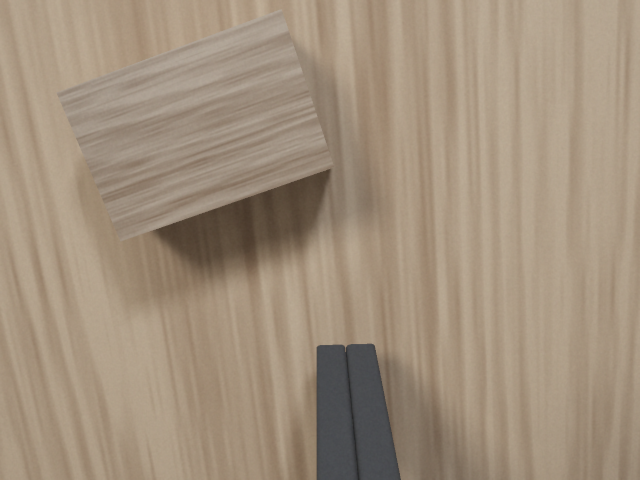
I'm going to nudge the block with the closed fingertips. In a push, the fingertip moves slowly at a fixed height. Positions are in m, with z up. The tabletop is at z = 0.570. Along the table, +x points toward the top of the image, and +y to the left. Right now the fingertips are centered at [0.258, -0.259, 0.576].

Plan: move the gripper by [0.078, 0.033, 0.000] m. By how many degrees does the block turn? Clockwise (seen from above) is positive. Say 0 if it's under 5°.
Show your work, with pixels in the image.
The push goes from [345, 372] to [214, 74].
In the image, it goes mostly up.
The center of mass is at [207, 132].
The push's line passes right of the center of mass.
Pushing up, right of the center of mass, turns it counterclockwise.
Answer: -44

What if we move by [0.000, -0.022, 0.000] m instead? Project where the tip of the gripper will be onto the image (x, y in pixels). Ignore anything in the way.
[424, 372]
